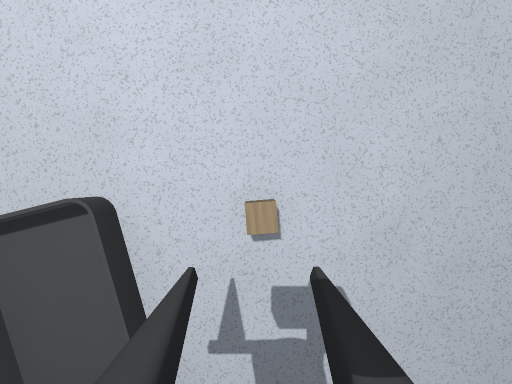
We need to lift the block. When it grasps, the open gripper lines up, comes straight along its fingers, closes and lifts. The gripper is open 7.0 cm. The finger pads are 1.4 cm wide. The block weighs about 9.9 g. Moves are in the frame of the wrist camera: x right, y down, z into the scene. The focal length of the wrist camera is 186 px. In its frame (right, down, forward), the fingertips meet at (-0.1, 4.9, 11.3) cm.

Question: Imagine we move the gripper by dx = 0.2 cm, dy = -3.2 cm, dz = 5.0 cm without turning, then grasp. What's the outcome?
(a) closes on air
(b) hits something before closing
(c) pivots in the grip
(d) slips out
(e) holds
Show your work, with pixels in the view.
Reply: Open fingertips: (216, 210) and (296, 210)
Their height above the table: 1.7 cm
Way in: clear.
The fingers overlap it by 1.1 cm from their tips.
Width at the pads: 2.6 cm
Once gripped, the pads press on it head-on.
Weight: about 9.9 g
Center of mass: (261, 215)
The pads can hold that.
Answer: e

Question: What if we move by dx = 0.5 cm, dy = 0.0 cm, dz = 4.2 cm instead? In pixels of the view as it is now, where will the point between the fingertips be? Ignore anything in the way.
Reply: (260, 250)

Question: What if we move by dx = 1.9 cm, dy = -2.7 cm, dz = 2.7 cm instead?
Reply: (280, 220)

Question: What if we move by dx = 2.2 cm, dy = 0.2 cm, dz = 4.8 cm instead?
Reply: (279, 249)

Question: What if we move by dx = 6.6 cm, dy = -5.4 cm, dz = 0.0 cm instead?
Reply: (363, 184)

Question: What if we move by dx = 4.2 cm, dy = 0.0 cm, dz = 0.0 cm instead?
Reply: (322, 272)

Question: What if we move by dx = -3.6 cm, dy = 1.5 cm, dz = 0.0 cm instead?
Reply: (195, 297)

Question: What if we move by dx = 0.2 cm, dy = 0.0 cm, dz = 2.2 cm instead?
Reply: (257, 259)
